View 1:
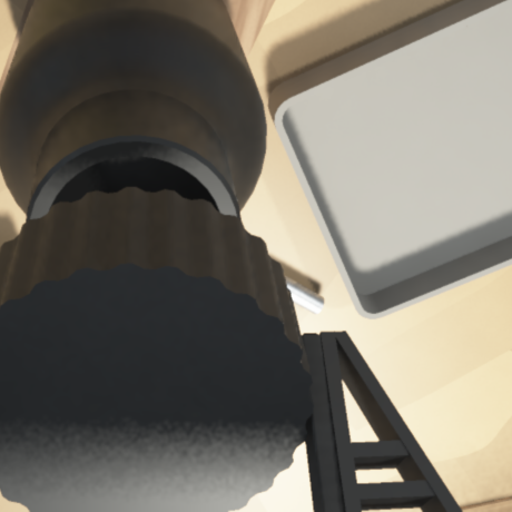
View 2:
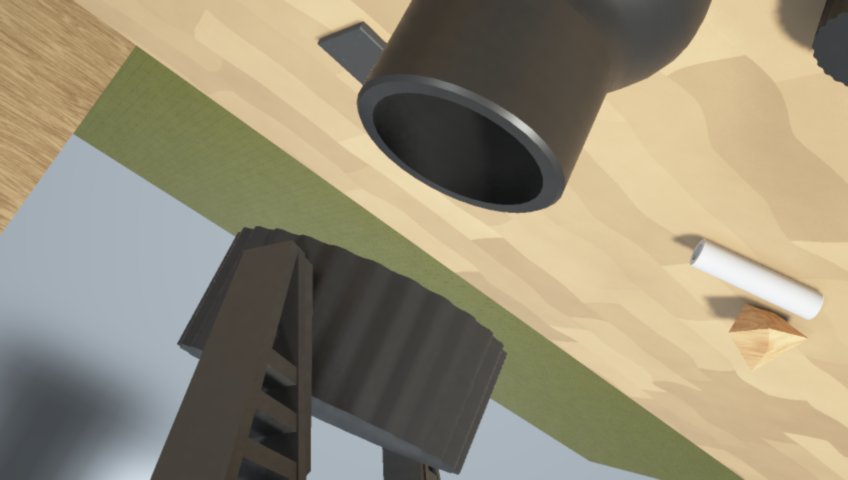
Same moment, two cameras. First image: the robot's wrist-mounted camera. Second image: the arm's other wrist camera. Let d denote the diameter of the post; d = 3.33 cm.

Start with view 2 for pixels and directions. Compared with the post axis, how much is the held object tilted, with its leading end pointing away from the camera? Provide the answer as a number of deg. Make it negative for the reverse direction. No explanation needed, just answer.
-1
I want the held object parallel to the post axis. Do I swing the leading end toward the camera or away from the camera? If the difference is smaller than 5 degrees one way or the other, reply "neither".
neither
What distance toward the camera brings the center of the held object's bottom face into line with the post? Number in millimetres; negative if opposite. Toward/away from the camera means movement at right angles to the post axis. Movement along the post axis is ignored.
1
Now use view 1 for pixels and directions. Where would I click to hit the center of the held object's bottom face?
x=137, y=326
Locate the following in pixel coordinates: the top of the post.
x=135, y=237
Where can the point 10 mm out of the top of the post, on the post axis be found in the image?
x=135, y=272
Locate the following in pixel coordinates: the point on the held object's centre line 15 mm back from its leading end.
x=135, y=407
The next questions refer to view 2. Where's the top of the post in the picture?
x=455, y=153
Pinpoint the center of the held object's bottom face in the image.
x=370, y=300
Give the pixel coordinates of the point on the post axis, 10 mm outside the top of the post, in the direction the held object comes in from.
x=427, y=210
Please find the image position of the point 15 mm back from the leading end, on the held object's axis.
x=322, y=402
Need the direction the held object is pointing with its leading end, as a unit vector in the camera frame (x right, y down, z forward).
[0.40, -0.87, 0.31]
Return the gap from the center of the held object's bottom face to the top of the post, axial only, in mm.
25 mm
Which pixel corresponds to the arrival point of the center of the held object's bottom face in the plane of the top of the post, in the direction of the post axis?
x=446, y=150
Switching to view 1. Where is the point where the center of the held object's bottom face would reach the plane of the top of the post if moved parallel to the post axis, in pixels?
x=135, y=229
